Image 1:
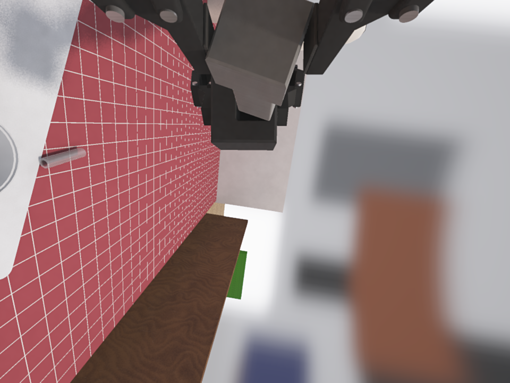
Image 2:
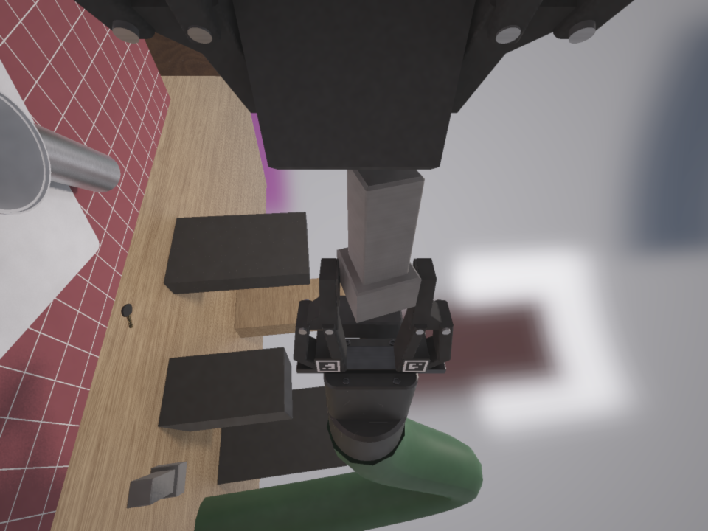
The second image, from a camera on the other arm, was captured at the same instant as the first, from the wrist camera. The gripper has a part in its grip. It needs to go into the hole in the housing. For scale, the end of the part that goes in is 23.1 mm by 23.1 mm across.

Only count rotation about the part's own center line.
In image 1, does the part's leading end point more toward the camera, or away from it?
Away
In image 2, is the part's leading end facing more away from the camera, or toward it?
Toward
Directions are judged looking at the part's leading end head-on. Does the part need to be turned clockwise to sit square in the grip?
Yes
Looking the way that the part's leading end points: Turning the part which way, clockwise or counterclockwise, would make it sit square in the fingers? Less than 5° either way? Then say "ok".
Counterclockwise
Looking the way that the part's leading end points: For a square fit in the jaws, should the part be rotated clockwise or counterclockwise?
Counterclockwise
